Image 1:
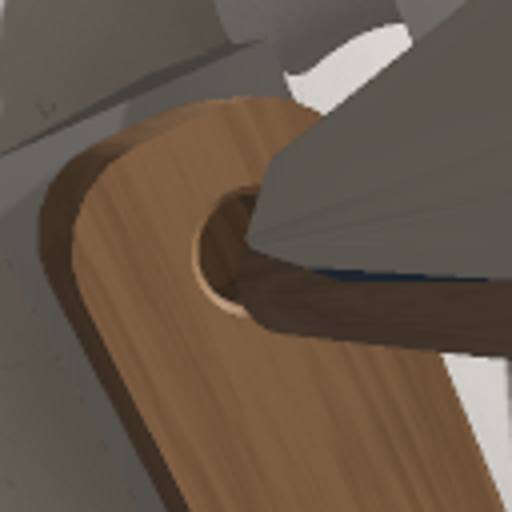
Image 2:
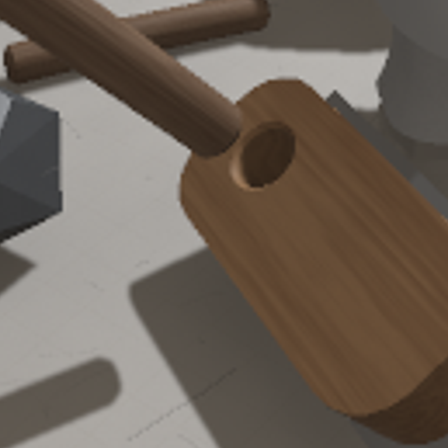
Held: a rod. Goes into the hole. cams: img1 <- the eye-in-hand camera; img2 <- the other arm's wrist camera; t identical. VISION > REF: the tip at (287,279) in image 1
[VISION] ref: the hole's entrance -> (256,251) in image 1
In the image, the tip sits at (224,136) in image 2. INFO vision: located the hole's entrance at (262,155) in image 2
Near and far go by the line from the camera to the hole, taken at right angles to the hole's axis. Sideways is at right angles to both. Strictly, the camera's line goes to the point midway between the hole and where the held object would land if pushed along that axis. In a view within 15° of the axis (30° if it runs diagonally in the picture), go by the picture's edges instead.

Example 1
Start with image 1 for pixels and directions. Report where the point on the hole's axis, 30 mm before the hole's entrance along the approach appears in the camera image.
(382,285)
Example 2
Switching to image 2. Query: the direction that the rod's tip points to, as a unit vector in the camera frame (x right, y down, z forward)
[0.66, 0.36, 0.66]
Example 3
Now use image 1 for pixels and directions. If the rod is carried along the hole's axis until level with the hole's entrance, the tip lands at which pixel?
(249,268)
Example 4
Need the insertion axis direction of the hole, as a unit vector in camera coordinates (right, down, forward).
[-0.46, -0.11, 0.88]
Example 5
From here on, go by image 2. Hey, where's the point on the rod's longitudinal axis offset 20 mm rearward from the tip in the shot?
(137,73)
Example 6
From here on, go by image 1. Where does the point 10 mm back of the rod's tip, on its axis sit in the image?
(315,278)
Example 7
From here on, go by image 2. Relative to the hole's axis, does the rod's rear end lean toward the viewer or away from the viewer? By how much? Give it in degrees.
Away, 10 deg
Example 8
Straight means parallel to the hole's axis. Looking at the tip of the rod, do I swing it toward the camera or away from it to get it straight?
Away
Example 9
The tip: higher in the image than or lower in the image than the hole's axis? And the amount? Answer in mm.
Lower, 1.5 mm
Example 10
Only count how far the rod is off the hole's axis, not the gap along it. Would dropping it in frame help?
No
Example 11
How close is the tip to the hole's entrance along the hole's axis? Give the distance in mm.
10.7 mm
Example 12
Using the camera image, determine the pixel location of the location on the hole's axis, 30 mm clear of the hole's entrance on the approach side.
(155,69)
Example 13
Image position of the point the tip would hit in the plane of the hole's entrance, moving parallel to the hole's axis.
(260,164)
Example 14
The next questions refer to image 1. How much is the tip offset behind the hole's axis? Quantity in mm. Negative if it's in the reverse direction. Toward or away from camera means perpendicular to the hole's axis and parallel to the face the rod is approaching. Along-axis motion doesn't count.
-0.2
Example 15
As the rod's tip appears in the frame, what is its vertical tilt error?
Tip tilted down
